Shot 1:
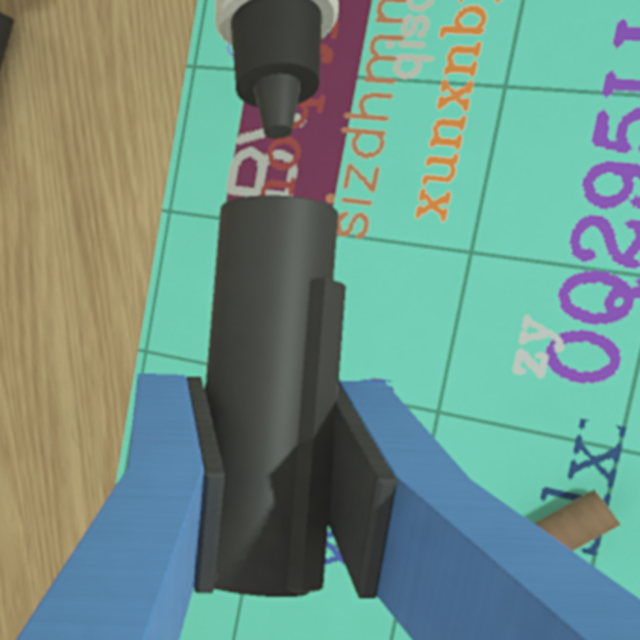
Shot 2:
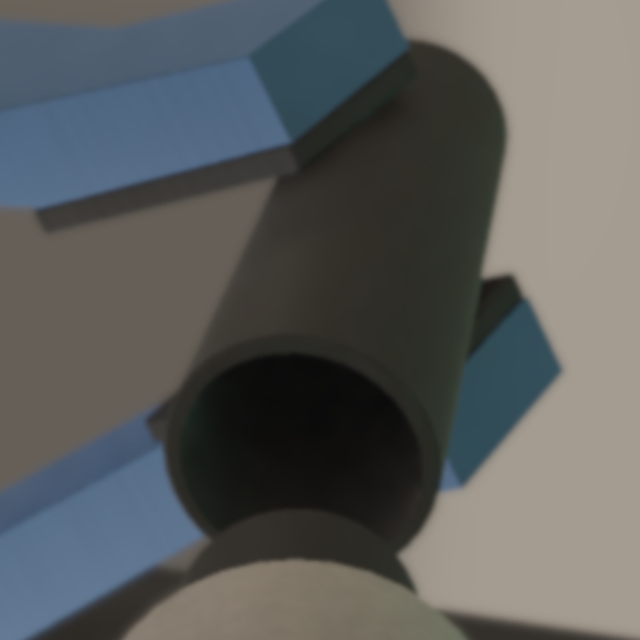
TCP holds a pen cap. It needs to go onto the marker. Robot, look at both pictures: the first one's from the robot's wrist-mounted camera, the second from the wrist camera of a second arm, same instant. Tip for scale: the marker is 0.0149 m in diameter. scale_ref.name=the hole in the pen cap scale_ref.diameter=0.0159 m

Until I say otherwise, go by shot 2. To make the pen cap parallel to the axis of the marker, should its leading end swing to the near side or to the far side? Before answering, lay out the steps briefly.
Leading end at (299, 462)
50 mm back along its center line: (397, 164)
If it were straight, that would be at (304, 236)
The difference has a component of 77.1 px to the near side
At about 10.97 px/mm, that's 77.1 / 10.97 = 7.0 mm
Its rear end leans asin(7.0 / 50) = 8° that way, so its leading end points to the far side
Answer: near side
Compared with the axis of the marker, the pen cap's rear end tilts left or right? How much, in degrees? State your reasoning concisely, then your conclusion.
Leading end at (299, 462)
50 mm back along its center line: (397, 164)
If it were straight, that would be at (304, 236)
The difference has a component of 91.3 px right
At about 11.39 px/mm, that's 91.3 / 11.39 = 8.0 mm
Its rear end leans asin(8.0 / 50) = 9° that way, so its leading end points left
Answer: 9° right
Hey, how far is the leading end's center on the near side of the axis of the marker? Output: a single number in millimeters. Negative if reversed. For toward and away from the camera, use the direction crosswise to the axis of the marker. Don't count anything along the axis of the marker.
0.1
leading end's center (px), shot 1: (278, 209)
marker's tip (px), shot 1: (277, 132)
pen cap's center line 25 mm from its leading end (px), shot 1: (266, 369)
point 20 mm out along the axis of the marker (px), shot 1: (280, 249)
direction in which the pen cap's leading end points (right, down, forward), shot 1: [0.09, -0.99, 0.06]
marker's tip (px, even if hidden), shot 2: (298, 557)
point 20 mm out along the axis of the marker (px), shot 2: (301, 424)
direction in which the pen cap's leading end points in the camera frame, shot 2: [-0.16, 0.35, -0.92]
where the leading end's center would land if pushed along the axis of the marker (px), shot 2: (298, 556)
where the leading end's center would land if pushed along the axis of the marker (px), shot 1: (277, 132)
